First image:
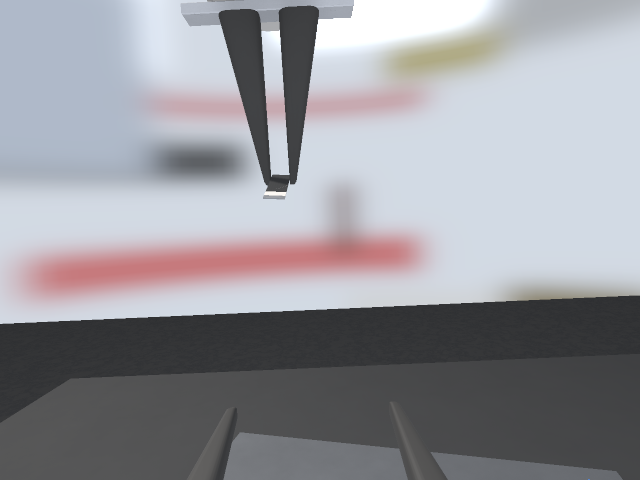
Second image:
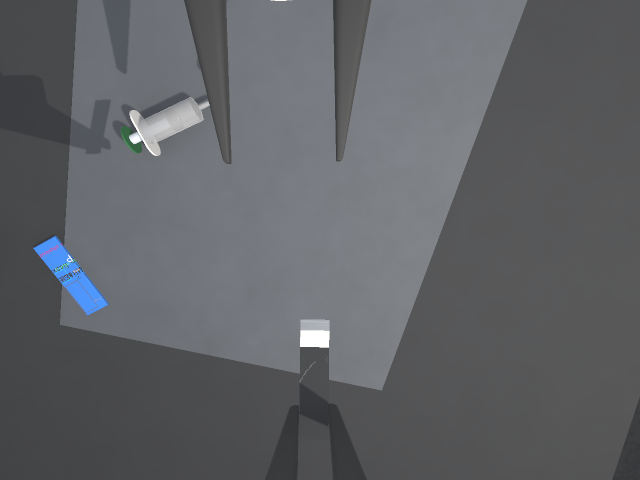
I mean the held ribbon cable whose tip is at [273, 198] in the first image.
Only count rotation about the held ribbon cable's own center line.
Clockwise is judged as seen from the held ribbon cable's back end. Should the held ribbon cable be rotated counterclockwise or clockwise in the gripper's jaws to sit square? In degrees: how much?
Clockwise, 5.2 degrees
